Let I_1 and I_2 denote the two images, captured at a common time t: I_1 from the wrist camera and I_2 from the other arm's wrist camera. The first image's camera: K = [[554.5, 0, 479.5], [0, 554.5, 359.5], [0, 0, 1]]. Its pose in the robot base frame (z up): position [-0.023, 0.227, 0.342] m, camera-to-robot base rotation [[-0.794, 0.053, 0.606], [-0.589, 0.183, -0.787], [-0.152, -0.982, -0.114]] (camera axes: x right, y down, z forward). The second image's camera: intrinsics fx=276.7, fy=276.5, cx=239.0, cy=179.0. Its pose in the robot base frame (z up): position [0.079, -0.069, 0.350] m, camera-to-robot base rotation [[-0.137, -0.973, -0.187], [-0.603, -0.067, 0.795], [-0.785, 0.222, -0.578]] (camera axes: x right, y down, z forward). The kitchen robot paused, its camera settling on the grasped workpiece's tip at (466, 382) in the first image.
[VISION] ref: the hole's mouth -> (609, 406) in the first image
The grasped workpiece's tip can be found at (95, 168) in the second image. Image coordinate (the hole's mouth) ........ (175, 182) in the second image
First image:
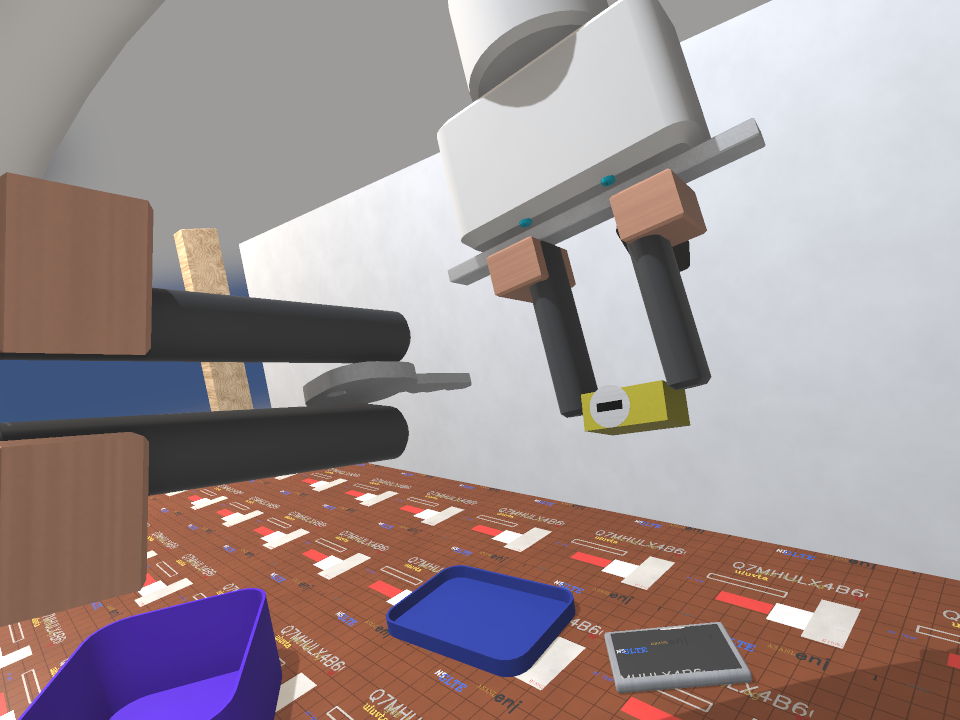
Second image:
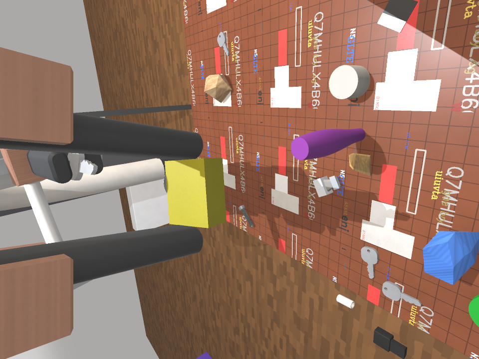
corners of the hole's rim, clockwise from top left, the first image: (596, 403), (621, 399), (622, 408), (597, 412)
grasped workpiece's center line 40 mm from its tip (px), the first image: (331, 386)
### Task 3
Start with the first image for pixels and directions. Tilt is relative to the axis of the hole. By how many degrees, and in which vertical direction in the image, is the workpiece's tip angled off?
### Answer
10° up
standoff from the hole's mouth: 66.6 mm
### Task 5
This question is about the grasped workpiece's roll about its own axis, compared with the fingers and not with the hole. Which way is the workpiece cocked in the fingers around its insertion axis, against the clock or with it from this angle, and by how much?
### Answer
Against the clock, 20°
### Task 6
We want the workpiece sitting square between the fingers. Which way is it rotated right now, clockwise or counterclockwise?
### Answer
Right now it's rotated counterclockwise, by 20°.
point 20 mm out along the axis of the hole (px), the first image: (582, 399)
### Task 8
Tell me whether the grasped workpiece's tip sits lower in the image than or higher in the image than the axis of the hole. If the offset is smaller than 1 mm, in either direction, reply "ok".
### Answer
lower
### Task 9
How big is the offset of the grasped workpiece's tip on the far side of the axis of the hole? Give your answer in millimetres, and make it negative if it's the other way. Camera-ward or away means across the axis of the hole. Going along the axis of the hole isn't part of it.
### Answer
8.7
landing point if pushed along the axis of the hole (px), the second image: (173, 163)
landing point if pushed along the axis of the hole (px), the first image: (585, 408)
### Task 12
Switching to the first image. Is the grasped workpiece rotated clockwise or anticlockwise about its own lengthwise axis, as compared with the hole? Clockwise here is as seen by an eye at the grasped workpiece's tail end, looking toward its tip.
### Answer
anticlockwise
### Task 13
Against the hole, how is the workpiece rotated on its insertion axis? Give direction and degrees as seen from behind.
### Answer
Anticlockwise 7°
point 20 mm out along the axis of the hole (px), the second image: (147, 182)
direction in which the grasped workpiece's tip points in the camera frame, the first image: [0.67, 0.01, 0.74]
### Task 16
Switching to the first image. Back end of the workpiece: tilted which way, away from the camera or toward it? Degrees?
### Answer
Away from the camera, 3°
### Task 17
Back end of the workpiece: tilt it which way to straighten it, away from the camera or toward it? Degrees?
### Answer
Toward the camera, 3°
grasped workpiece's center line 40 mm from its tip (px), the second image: (71, 163)
